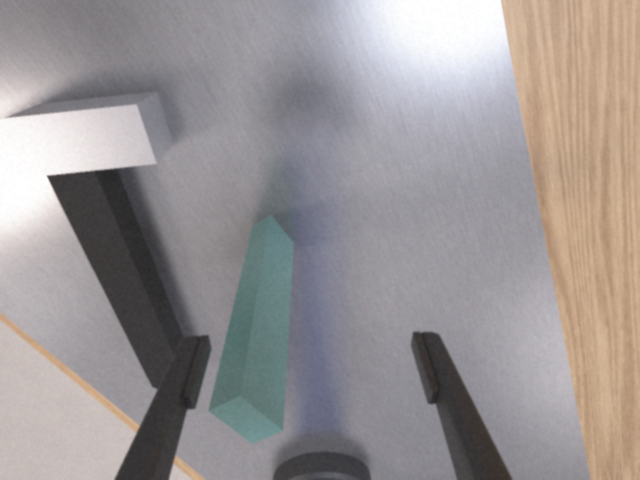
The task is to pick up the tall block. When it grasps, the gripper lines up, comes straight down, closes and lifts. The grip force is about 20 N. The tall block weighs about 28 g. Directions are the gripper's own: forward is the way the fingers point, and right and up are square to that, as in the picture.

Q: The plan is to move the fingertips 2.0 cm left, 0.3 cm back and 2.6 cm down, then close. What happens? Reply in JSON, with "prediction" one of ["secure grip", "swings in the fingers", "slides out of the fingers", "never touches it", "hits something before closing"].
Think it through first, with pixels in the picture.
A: Open fingertips: (159, 404) and (343, 400)
Their height above the table: 10.7 cm
Way in: clear.
The fingers overlap it by 0.6 cm from their tips.
Width at the pads: 1.7 cm
Once gripped, the pads press on it head-on.
Weight: about 28 g
Center of mass: (263, 301), 0.1 cm horizontally from the middle of where it's gripped
The pads can hold that.
Answer: {"prediction": "secure grip"}
